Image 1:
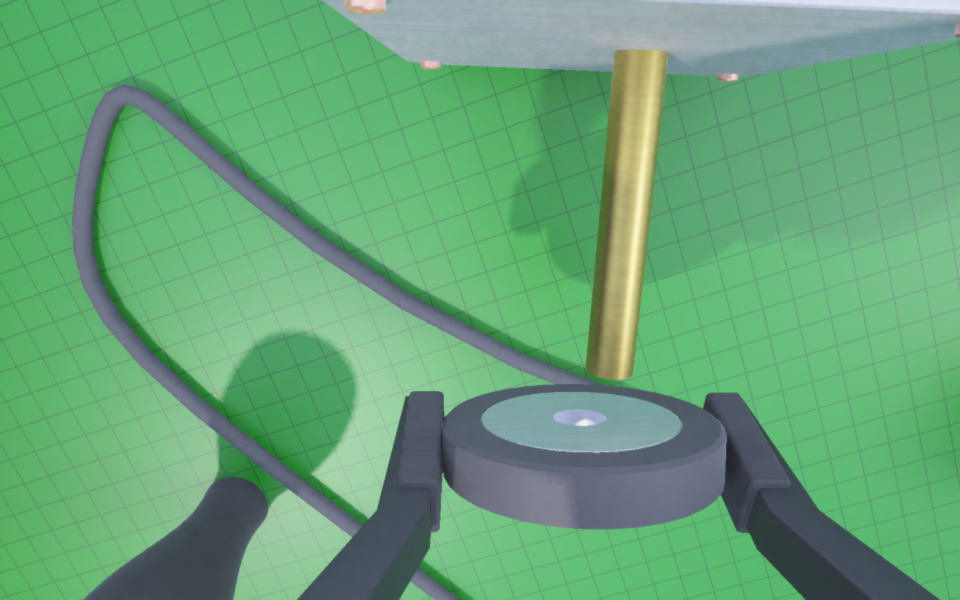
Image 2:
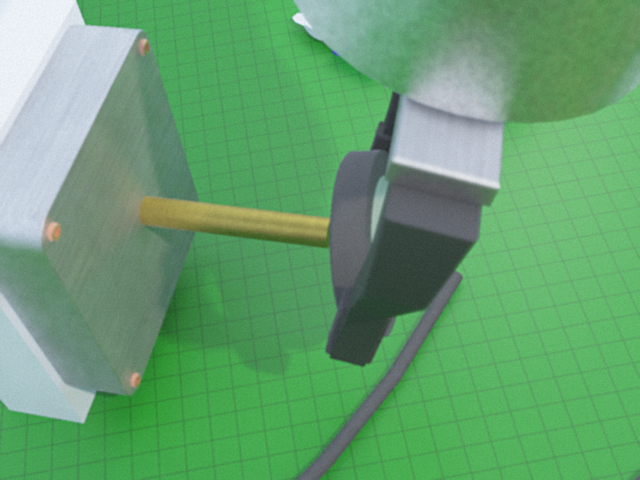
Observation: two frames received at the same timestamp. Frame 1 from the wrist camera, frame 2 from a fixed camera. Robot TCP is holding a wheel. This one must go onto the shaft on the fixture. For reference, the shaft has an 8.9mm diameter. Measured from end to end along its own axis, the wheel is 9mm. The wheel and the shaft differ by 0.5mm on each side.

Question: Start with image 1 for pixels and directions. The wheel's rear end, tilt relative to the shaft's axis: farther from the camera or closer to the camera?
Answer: closer
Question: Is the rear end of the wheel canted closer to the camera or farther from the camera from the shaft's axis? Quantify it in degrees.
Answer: 8° closer
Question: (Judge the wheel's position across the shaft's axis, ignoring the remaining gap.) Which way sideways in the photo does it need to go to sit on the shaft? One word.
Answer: right
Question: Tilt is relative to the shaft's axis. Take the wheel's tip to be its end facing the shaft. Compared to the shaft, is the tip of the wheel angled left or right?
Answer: Left.
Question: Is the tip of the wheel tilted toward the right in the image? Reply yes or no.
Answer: no
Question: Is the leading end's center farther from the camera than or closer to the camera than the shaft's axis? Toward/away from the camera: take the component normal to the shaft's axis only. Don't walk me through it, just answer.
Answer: closer
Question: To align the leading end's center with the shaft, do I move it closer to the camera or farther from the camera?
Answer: farther
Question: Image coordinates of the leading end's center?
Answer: (579, 417)
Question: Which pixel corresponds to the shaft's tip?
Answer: (609, 370)
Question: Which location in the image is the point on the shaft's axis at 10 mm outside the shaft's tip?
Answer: (604, 418)
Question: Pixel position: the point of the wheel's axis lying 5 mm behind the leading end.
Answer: (579, 442)
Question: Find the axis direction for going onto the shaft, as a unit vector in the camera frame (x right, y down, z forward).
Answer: [0.04, -0.96, -0.27]
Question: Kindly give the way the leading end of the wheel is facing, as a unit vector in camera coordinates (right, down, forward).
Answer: [-0.02, -0.99, -0.12]
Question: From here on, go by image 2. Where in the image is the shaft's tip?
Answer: (329, 233)
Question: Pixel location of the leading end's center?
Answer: (352, 243)
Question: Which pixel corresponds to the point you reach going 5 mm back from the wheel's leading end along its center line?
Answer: (370, 243)
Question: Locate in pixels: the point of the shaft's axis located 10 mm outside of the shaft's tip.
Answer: (363, 237)
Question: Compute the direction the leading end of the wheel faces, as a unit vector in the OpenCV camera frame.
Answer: [-0.96, 0.01, 0.28]
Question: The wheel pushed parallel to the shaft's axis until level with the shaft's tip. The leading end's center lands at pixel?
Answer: (324, 240)
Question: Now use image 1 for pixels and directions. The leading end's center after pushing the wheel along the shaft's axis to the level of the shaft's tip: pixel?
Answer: (582, 377)
